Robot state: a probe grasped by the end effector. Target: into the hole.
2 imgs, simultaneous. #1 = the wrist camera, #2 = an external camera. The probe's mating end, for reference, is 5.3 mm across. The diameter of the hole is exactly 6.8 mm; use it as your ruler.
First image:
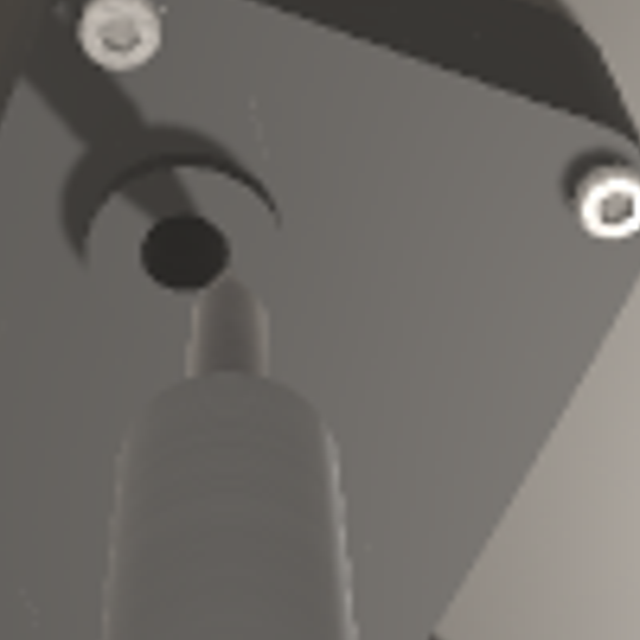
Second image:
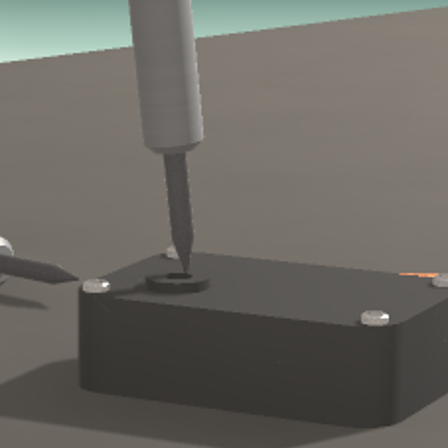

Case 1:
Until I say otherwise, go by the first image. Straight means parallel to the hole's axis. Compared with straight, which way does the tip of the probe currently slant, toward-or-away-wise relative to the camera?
Away from the camera
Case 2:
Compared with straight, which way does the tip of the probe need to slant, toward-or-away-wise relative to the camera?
Toward the camera
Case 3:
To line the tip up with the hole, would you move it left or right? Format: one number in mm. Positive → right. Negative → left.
-3.3
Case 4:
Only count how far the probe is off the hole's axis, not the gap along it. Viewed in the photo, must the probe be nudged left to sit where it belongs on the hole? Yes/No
Yes
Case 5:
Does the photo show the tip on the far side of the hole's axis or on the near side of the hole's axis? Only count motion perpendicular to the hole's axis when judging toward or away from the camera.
far side
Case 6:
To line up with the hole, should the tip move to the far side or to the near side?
near side
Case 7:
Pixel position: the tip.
x=227, y=273
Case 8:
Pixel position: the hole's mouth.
x=184, y=253
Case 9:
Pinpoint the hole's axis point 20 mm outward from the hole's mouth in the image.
x=184, y=397
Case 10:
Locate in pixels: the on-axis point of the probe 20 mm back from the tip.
x=228, y=393
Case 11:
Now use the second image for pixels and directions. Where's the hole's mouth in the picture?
x=177, y=276
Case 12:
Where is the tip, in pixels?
x=186, y=272
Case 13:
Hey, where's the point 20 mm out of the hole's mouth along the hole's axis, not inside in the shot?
x=178, y=188
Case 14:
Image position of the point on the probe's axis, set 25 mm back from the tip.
x=175, y=164
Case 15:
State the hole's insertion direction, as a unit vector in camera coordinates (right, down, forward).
[0.01, 0.93, 0.36]
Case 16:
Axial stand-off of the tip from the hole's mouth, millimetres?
0.2 mm
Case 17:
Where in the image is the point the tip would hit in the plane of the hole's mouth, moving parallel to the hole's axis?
x=186, y=273
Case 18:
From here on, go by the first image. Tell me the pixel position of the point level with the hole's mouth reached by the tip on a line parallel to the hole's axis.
x=227, y=271
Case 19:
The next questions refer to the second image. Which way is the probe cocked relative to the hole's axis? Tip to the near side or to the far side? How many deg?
1 degree to the far side
